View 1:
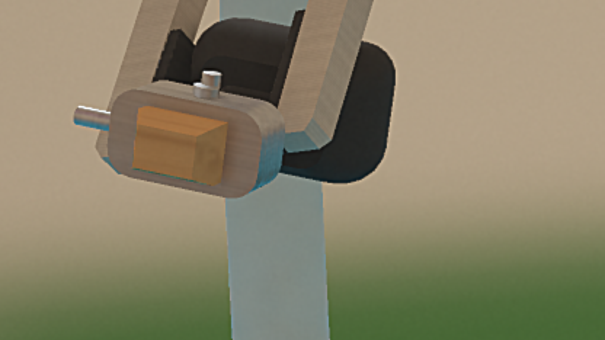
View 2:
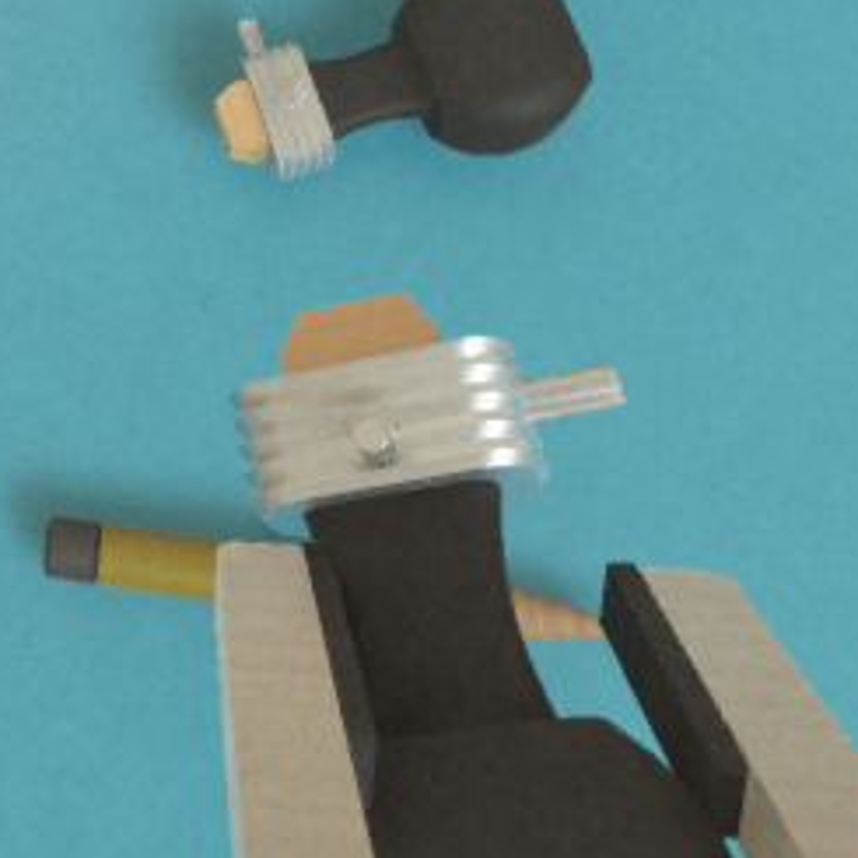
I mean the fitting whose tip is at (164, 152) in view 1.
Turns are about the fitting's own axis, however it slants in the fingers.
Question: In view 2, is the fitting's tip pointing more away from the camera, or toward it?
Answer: away

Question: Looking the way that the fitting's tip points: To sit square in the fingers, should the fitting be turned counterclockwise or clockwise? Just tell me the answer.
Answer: clockwise

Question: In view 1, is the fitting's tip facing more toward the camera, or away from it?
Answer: toward

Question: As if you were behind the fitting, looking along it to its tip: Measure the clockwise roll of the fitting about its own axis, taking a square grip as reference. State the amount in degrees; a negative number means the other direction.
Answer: -20
